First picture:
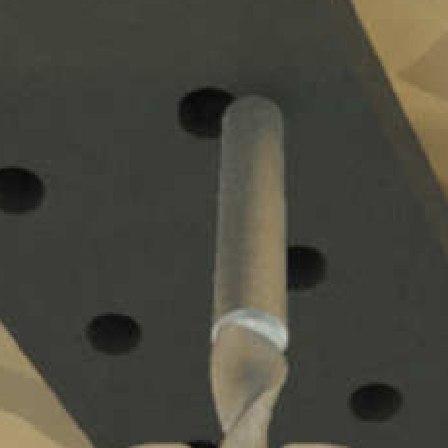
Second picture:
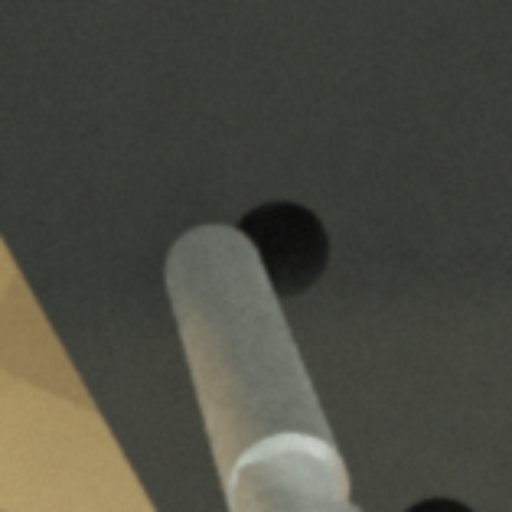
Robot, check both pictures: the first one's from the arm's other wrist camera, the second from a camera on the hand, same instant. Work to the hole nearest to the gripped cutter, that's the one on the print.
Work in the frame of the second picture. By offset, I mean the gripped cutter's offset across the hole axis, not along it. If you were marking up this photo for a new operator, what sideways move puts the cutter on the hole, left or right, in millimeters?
Right, 3.6 mm
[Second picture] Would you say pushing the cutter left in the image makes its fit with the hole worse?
Yes
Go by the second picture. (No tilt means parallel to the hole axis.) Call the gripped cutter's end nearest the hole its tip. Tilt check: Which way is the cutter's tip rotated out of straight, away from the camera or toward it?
The tip is rotated 1.8° toward the camera.
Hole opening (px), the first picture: (208,113)
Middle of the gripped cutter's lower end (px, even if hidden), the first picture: (253,117)
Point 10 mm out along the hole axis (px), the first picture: (210,186)
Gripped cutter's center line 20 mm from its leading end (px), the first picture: (250,274)
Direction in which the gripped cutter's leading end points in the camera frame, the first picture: [0.09, -0.53, 0.85]
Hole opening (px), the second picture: (279,249)
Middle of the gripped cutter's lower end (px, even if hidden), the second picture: (211,266)
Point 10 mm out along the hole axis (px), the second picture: (299,315)
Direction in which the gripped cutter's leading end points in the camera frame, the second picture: [-0.09, -0.21, 0.97]
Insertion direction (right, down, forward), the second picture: [-0.04, -0.19, 0.98]
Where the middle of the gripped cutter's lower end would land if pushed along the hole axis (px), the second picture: (209,259)
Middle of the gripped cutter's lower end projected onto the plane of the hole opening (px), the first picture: (252,109)
